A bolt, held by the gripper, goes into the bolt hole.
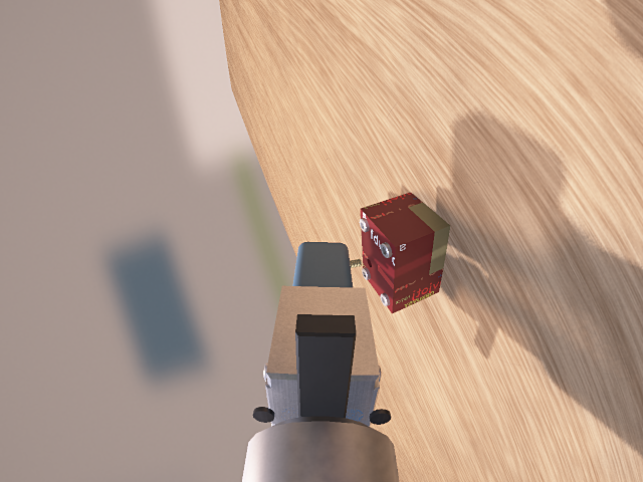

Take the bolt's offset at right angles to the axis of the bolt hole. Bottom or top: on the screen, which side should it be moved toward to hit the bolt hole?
bottom

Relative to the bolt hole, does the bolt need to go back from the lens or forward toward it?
Forward toward the lens, 3 mm.

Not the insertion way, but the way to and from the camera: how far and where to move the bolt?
3 mm closer to the camera

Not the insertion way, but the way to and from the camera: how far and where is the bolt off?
3 mm too far from the camera
